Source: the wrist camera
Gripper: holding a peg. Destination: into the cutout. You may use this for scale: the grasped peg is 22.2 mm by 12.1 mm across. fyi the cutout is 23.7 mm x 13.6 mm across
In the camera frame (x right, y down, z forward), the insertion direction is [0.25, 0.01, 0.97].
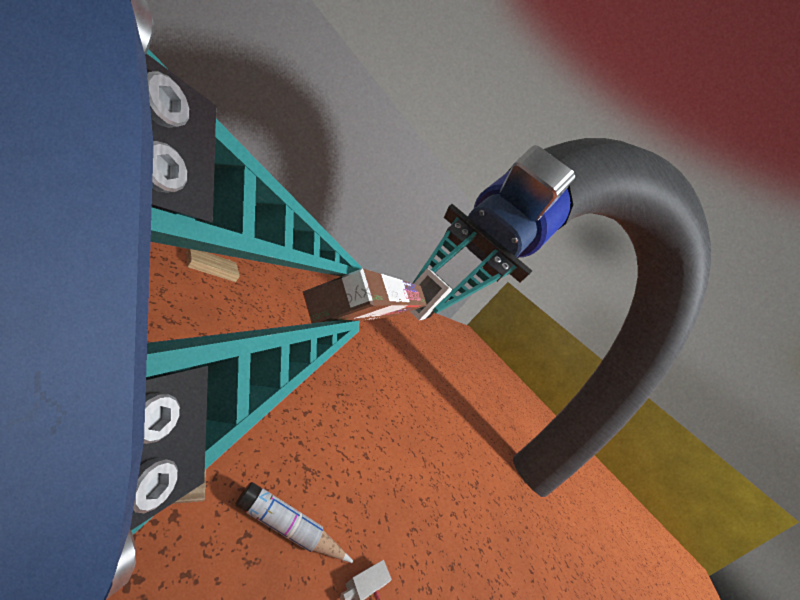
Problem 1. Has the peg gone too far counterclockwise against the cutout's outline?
No

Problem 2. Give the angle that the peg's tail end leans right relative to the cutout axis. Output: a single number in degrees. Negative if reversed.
-1

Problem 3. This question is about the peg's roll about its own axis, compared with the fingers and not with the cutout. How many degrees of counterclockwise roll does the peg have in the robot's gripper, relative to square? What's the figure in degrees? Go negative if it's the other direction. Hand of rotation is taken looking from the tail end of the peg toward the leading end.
+20

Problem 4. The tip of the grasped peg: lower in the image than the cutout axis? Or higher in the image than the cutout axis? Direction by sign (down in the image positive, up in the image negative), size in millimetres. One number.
+5.1

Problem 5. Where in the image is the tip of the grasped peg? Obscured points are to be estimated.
x=406, y=301

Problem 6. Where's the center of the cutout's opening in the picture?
x=423, y=294

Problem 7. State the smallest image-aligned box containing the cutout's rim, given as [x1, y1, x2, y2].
[404, 275, 442, 313]

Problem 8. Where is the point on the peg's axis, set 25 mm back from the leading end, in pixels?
x=395, y=301

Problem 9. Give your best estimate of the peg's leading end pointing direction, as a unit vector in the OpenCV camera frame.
[0.26, 0.02, 0.96]

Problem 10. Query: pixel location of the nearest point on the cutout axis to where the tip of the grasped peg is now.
x=414, y=293

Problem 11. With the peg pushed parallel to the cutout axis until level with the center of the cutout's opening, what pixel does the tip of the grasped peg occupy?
x=416, y=301

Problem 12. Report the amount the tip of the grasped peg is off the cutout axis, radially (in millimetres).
7.0
